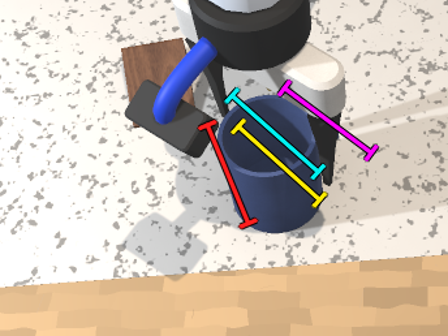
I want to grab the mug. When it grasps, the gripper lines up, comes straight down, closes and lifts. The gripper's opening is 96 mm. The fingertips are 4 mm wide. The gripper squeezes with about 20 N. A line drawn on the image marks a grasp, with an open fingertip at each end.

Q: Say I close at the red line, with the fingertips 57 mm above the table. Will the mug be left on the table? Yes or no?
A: Yes
